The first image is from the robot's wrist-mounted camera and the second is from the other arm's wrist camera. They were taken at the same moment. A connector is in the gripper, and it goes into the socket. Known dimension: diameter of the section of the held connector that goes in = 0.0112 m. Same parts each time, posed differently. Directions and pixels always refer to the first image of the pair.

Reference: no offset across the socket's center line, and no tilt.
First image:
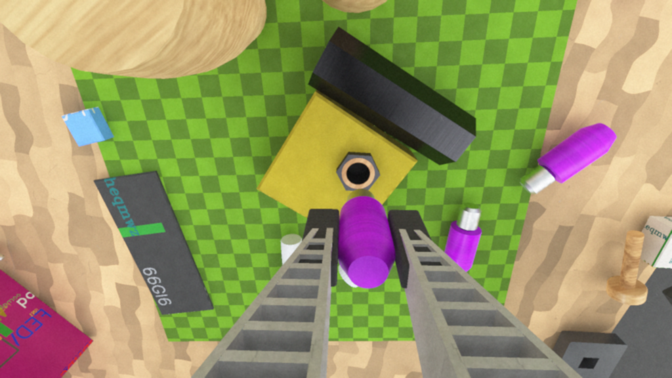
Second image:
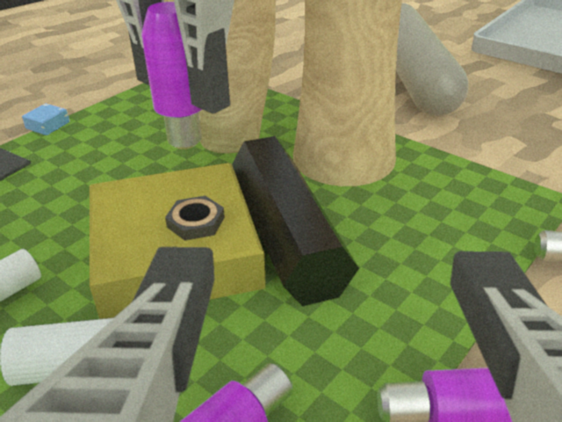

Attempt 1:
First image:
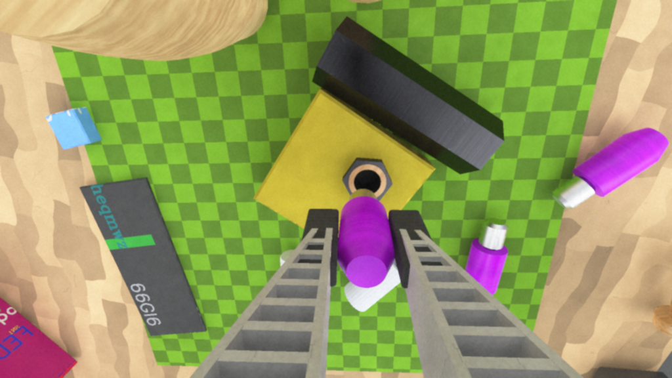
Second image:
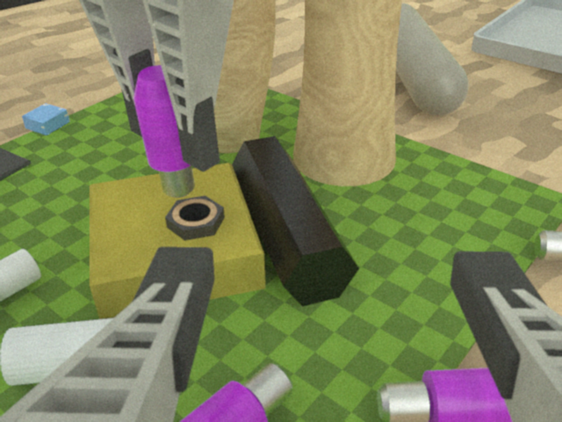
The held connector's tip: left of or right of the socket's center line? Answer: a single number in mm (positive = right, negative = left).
-2.4
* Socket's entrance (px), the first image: (367,182)

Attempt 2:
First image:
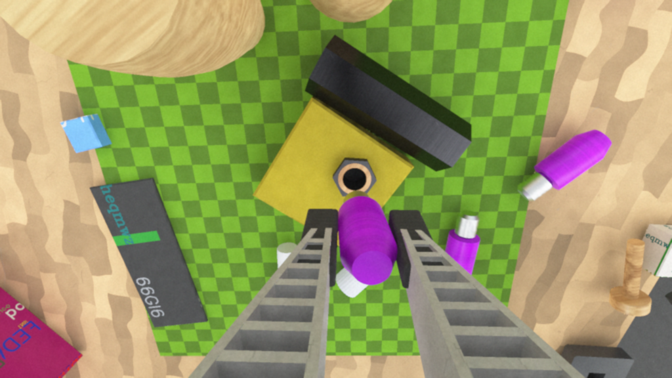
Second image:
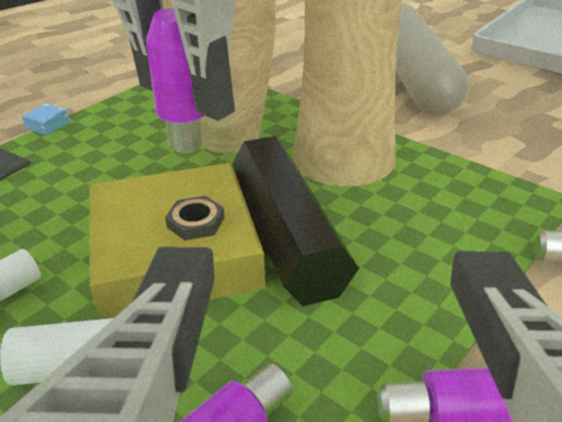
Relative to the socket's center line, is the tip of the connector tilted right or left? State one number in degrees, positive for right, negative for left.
-3
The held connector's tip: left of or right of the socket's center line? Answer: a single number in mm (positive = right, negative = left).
0.1
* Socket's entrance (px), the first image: (354,179)

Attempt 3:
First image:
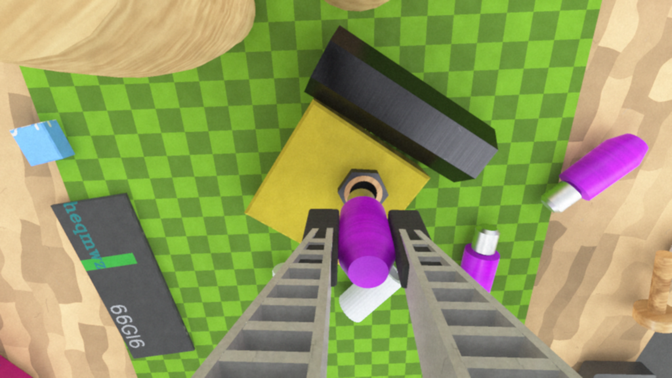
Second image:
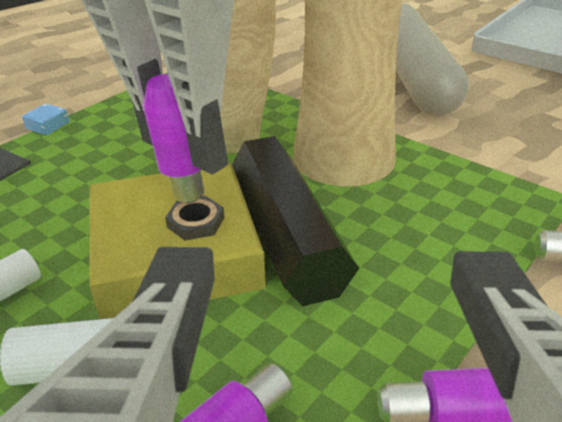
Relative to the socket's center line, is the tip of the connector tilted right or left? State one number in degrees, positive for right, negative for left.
3
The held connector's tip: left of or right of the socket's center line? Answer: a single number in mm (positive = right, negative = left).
-1.5
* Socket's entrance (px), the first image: (363,193)

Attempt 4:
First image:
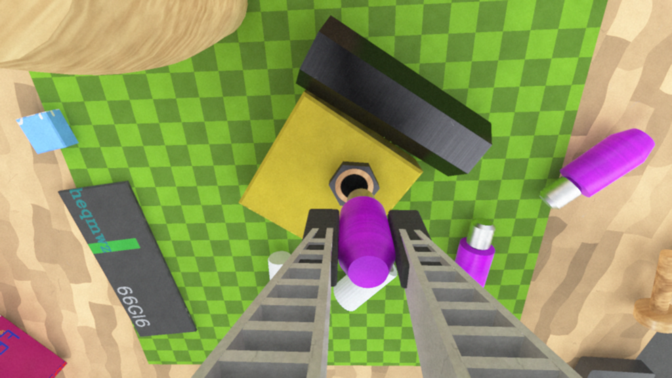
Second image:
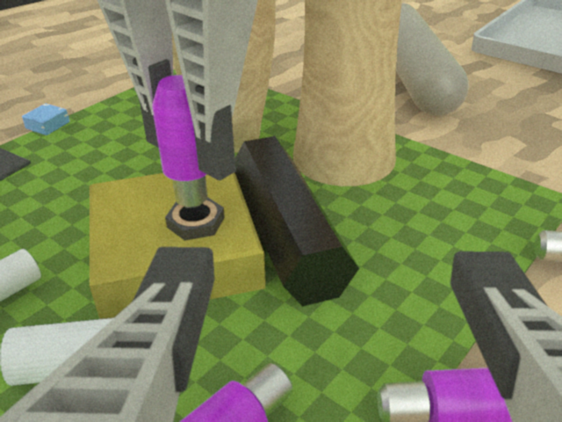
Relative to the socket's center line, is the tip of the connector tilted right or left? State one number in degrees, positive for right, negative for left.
0
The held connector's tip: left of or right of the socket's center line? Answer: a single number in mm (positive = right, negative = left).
2.3
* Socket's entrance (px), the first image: (354,186)
